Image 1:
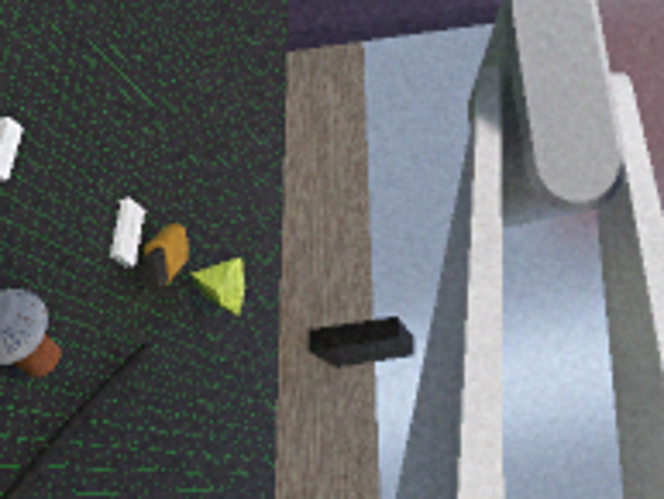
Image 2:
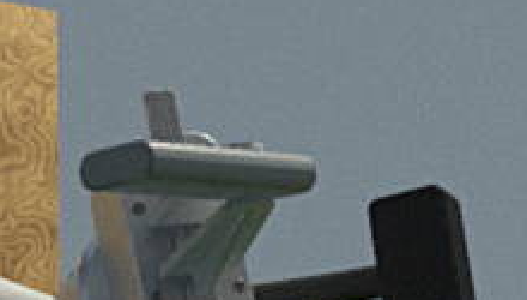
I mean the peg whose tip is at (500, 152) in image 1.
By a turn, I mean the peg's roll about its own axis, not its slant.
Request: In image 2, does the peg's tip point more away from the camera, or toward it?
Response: toward
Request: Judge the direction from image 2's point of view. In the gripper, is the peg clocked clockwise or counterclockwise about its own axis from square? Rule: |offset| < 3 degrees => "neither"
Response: clockwise
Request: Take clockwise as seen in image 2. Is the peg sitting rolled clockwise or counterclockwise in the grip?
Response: clockwise
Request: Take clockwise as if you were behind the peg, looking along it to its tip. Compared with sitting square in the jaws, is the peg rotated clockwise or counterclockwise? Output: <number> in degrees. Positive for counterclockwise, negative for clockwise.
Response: 10
